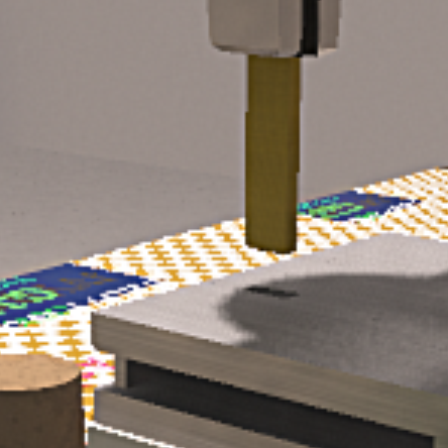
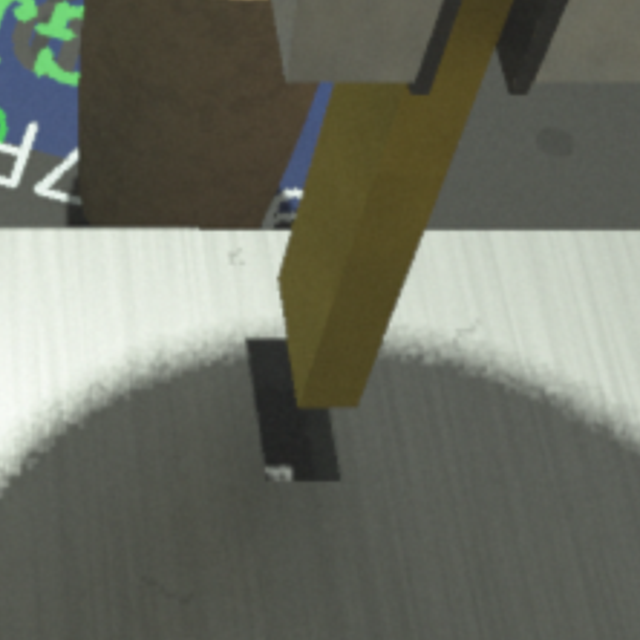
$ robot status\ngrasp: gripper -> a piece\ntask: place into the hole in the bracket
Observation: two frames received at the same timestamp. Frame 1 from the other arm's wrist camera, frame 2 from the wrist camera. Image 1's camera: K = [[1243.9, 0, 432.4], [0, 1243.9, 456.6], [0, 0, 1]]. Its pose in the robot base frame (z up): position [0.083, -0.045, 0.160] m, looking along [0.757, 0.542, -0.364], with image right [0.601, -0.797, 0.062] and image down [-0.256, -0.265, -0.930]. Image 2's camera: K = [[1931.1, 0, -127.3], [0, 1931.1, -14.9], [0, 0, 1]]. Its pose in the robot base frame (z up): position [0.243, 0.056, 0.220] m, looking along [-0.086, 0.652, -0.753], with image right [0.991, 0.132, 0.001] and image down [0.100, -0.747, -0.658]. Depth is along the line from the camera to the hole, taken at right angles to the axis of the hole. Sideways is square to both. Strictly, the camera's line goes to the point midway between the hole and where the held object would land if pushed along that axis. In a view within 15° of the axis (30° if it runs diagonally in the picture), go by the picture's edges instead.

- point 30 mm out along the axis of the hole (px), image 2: (375, 159)
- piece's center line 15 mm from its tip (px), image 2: (356, 221)
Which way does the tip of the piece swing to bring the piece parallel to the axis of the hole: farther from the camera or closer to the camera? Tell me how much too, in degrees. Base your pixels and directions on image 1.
0°
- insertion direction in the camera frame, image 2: [0.00, 0.66, 0.75]
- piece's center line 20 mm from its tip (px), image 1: (272, 149)
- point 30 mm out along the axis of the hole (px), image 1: (272, 140)
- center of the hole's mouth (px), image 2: (293, 407)
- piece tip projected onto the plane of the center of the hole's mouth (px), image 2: (294, 406)
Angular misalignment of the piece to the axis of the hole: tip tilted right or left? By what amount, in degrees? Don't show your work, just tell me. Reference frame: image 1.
0°
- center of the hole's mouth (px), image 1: (270, 291)
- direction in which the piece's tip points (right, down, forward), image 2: [0.00, 0.66, 0.75]
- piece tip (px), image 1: (271, 251)
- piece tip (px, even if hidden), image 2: (314, 346)
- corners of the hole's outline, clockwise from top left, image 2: (247, 339), (317, 339), (341, 479), (267, 479)
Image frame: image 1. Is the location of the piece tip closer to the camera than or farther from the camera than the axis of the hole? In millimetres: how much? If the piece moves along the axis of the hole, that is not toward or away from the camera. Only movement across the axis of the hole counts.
0 mm
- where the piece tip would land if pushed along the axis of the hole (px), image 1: (270, 291)
